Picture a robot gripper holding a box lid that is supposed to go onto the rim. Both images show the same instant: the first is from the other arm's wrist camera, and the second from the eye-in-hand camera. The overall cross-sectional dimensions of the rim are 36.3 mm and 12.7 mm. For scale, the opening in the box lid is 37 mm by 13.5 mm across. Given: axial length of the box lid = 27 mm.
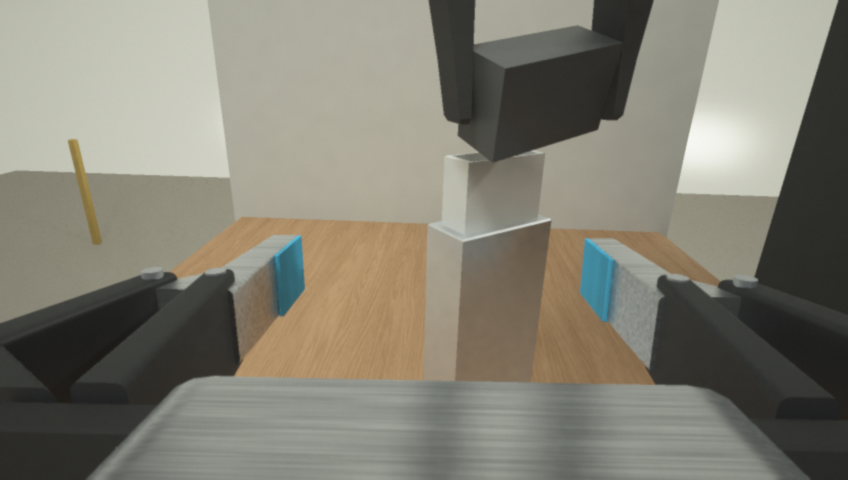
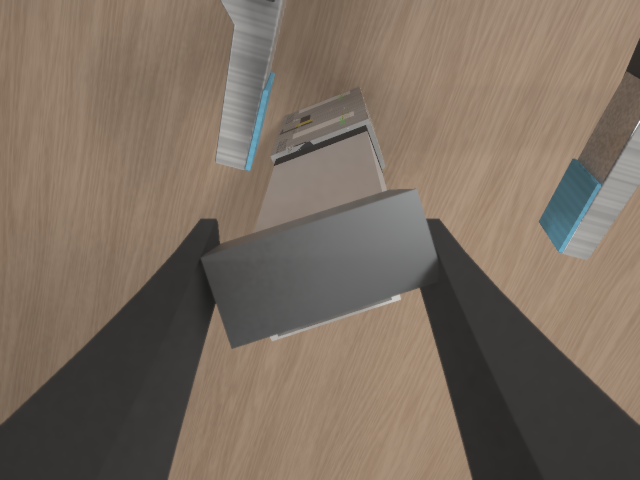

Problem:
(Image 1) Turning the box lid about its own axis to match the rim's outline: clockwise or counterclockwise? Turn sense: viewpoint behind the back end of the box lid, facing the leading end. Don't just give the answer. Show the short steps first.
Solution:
Across its leading end, its midline runs from (474, 149) to (577, 119)
Matched to the rim, that would run from (477, 152) to (574, 117)
So it's rolled about 4° clockwise
=> counterclockwise

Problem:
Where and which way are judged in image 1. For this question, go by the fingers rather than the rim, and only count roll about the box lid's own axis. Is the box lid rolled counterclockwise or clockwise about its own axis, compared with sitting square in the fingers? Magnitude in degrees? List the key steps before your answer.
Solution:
Across its leading end, its midline runs from (474, 149) to (577, 119)
Square in the fingers, that would run from (464, 139) to (589, 127)
So it's rolled about 18° counterclockwise
=> 18° counterclockwise

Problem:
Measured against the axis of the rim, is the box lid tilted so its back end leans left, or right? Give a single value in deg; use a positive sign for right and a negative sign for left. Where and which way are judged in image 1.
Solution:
4

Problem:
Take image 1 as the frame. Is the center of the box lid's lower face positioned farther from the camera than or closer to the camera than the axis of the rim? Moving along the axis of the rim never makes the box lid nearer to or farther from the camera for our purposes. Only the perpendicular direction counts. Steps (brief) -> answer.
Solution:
Image 1: leading end at (528, 133), rim at (496, 154)
Image 2: leading end at (315, 253), rim at (326, 301)
Let g be the gap along the axis, d the offset away from image 1's camera, and s the offset to the right in image 1
s ≈ 9.9 mm
In image 1 it looks 6.8 mm out along the axis: 0.98 g + 0.18 d - 0.01 s = 6.8
In image 2 it looks -10.9 mm out along the axis: 0.5 g + 0.79 d - 0.35 s = -10.9
Solving: g = 9.9 mm, d = -15.7 mm
=> closer

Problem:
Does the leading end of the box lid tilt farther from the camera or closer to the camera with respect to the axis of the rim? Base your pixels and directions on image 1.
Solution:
farther

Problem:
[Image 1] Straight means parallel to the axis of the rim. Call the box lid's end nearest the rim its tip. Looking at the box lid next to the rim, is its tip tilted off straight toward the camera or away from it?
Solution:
Its tip is tilted off away from the camera.
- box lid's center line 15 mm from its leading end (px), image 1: (537, 86)
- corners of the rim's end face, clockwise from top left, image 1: (444, 156), (519, 147), (545, 152), (468, 162)
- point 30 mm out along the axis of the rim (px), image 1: (503, 63)
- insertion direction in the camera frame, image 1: [-0.02, 0.93, 0.36]
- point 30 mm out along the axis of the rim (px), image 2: (325, 373)
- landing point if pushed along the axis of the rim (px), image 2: (316, 236)
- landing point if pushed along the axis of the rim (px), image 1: (525, 165)
